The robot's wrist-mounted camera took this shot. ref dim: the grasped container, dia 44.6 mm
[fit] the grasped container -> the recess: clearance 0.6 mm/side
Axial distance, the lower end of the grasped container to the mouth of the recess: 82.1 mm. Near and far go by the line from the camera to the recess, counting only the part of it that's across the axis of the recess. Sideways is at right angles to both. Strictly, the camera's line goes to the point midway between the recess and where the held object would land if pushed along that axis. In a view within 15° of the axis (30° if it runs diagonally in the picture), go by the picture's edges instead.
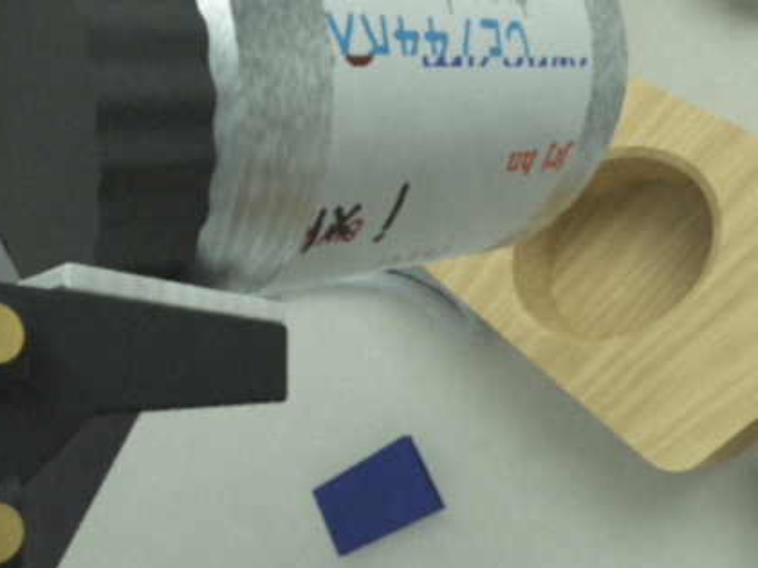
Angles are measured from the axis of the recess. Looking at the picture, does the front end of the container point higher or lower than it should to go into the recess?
higher
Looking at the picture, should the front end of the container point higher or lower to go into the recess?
lower
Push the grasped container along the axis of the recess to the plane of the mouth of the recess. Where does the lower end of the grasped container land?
(661, 205)
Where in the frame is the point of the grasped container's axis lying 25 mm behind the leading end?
(373, 113)
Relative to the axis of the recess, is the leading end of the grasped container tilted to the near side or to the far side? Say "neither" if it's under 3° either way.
neither
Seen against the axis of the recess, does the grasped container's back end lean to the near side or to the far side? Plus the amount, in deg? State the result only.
1° to the far side
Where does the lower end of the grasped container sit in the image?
(489, 109)
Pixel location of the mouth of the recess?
(598, 249)
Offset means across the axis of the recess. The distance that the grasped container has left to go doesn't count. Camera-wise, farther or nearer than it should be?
Nearer
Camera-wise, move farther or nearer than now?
Farther
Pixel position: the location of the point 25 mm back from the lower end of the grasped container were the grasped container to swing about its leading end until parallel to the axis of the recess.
(398, 58)
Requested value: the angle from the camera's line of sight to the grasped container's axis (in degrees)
38
